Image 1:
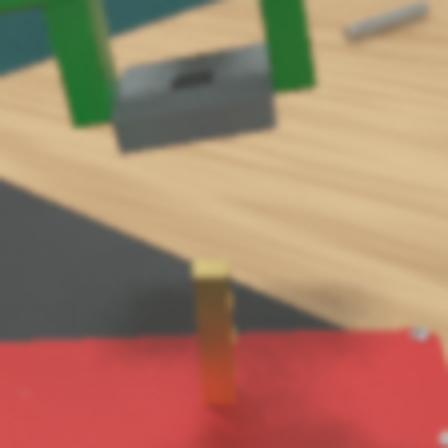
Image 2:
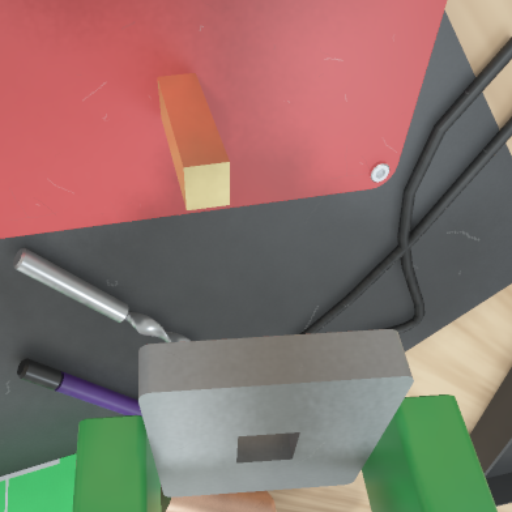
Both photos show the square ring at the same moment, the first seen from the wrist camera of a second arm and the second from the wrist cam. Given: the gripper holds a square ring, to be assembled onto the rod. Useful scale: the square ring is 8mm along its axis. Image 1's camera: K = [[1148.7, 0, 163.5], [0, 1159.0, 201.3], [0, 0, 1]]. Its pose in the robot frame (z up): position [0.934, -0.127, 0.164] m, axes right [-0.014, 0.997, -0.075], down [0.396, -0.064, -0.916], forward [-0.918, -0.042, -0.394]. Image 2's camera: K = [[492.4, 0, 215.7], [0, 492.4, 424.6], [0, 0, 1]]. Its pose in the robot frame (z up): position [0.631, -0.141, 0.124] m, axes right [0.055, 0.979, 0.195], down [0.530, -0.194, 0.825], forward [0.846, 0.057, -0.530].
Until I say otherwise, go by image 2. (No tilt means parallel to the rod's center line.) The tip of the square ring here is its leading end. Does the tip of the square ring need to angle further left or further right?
Further left

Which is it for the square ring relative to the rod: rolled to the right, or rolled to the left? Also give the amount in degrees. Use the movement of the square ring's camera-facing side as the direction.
0°

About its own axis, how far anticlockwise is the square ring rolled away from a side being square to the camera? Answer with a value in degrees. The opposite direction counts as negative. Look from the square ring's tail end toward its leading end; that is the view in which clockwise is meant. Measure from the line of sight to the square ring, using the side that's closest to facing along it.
-8

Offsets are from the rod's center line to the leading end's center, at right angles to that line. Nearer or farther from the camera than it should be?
farther

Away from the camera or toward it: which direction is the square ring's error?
Away from the camera.

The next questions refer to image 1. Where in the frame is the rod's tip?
(211, 268)

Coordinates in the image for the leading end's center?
(199, 112)

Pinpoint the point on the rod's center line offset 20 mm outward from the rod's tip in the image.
(206, 191)

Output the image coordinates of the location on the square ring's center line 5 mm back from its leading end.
(195, 91)

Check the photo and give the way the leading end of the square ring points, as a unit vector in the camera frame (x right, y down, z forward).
[0.20, 0.88, 0.43]

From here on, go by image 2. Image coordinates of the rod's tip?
(207, 187)

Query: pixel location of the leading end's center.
(260, 405)

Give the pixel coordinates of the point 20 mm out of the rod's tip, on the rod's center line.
(230, 256)

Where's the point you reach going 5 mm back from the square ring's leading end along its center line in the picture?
(264, 433)

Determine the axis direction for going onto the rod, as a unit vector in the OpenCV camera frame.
[-0.19, -0.83, 0.53]

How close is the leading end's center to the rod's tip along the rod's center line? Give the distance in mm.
43.0 mm

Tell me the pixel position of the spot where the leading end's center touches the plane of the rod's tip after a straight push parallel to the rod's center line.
(209, 234)

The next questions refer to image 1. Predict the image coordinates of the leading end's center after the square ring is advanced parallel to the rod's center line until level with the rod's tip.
(211, 287)
